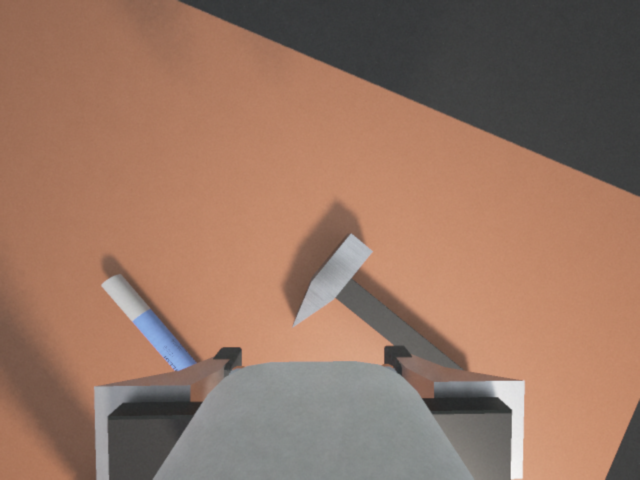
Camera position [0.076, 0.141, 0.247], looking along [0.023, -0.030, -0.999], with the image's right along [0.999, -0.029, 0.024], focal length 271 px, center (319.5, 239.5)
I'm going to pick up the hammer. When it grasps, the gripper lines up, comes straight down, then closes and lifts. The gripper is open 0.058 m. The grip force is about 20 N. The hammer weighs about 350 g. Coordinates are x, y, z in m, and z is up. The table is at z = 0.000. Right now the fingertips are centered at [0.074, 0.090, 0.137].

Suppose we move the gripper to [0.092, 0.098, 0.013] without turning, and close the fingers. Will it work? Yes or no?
Yes

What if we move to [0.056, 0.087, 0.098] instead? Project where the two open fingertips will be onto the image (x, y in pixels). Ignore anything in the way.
[228, 331] and [333, 330]

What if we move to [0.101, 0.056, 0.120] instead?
[311, 408] and [432, 406]

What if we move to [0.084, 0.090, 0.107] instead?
[277, 330] and [388, 329]

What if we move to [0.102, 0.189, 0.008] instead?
[309, 176] and [375, 176]
